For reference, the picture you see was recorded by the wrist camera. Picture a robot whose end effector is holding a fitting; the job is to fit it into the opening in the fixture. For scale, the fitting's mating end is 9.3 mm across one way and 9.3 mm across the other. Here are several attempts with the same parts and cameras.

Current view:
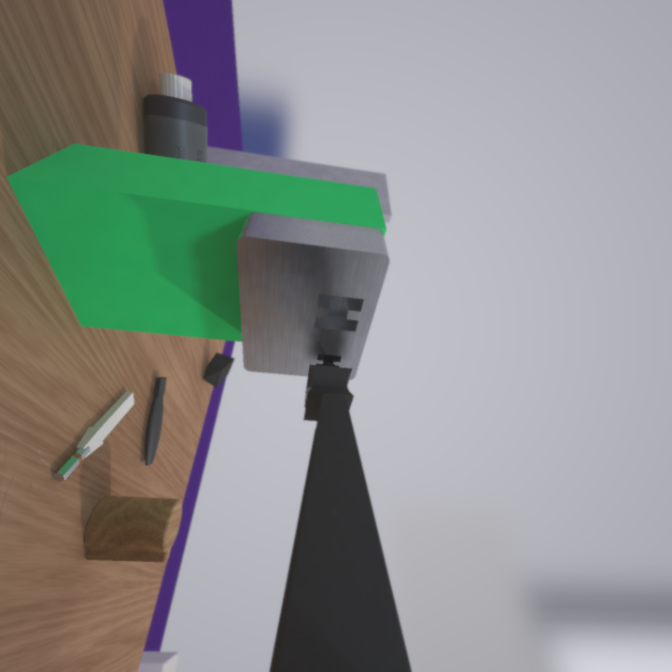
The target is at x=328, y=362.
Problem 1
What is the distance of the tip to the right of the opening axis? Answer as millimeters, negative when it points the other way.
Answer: 0.0

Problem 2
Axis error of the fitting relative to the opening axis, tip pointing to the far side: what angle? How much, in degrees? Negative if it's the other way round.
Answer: 0.0

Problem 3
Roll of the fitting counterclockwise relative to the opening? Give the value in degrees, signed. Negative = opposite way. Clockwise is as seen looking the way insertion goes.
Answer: 0.0

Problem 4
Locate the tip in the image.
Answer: x=328, y=365

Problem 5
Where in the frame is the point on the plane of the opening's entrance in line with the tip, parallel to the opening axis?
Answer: x=328, y=362

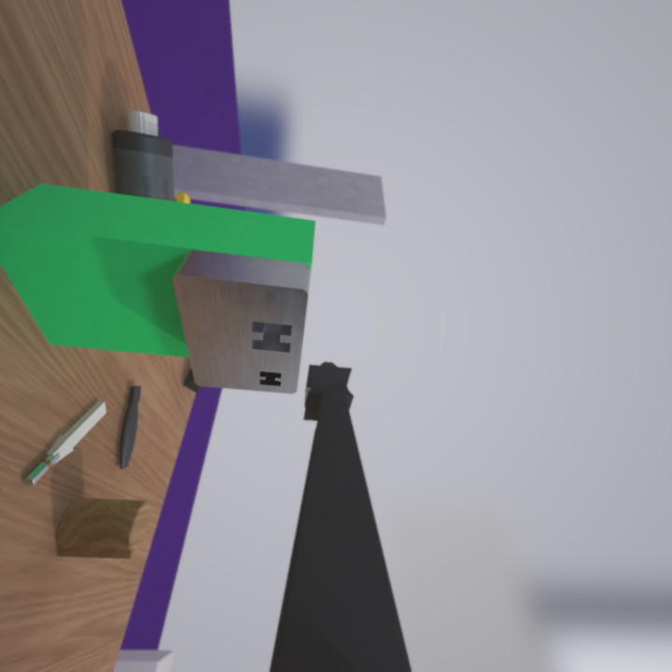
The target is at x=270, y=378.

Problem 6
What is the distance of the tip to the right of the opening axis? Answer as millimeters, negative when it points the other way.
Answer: +26.3

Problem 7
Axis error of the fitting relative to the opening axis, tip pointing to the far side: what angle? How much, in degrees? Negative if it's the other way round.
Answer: -0.9

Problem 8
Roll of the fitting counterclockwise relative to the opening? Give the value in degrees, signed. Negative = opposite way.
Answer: 0.0

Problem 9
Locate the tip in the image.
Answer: x=327, y=364

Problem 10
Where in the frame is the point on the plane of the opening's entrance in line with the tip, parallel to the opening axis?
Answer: x=327, y=352

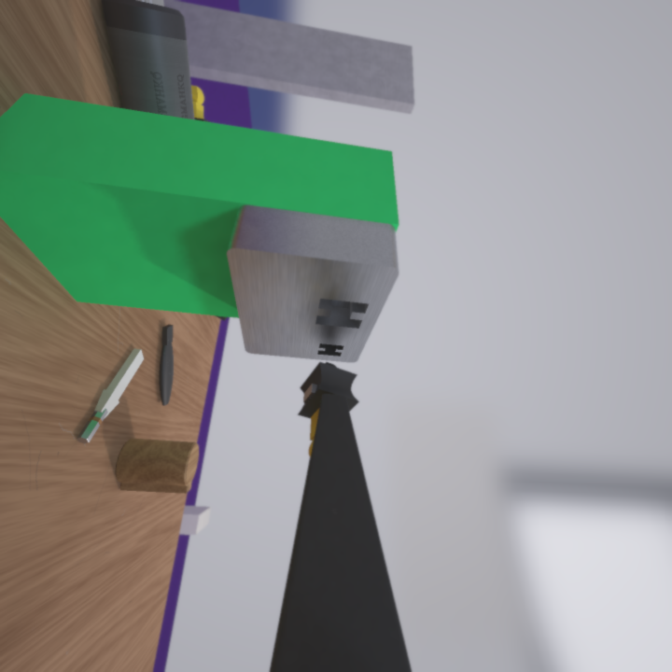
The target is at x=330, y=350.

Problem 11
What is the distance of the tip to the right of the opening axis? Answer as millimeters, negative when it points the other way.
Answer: -0.7

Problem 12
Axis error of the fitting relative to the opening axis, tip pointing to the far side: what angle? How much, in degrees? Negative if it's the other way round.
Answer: +16.2

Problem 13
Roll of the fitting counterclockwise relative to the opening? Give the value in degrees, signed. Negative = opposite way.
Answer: -19.9

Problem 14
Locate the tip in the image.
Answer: x=328, y=365

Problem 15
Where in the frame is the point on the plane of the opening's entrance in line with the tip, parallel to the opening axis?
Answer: x=328, y=355

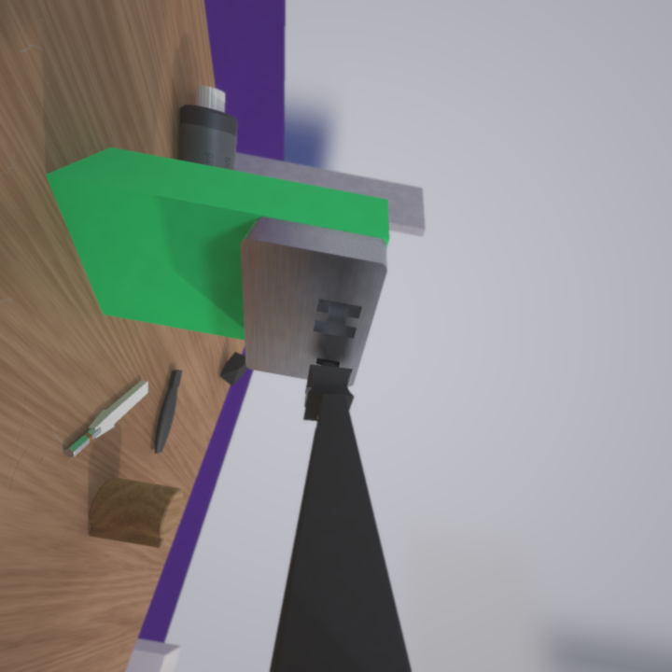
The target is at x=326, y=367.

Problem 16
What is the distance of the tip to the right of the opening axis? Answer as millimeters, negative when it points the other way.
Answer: +0.4

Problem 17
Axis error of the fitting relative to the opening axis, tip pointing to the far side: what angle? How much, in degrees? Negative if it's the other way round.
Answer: -0.9

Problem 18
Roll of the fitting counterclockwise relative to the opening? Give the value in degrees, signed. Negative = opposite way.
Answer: -1.1

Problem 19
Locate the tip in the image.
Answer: x=328, y=365

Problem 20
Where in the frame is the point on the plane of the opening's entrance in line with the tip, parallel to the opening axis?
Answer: x=328, y=363

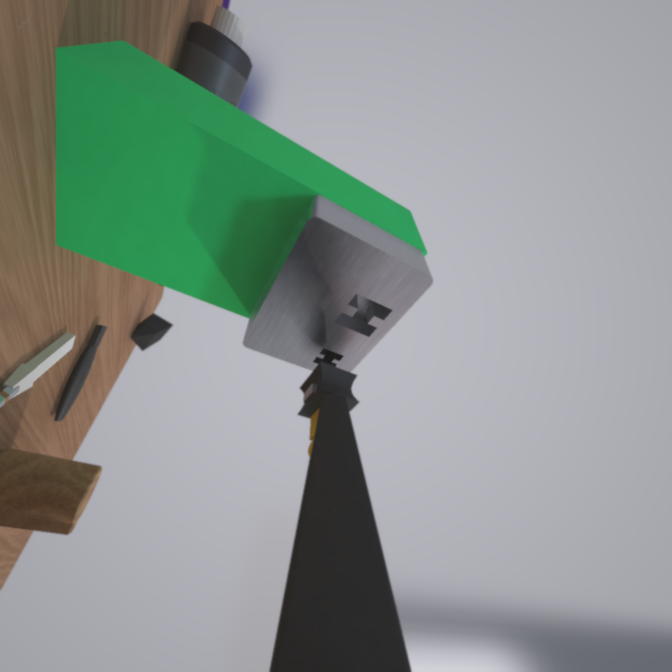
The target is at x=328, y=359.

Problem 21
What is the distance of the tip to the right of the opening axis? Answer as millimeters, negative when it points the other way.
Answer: 0.0

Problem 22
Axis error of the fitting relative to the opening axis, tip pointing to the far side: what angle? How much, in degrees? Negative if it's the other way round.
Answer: +0.4

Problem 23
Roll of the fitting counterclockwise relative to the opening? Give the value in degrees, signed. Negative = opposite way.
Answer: 0.0

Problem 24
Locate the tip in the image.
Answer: x=328, y=365

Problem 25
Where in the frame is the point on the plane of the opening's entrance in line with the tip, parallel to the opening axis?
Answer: x=328, y=359
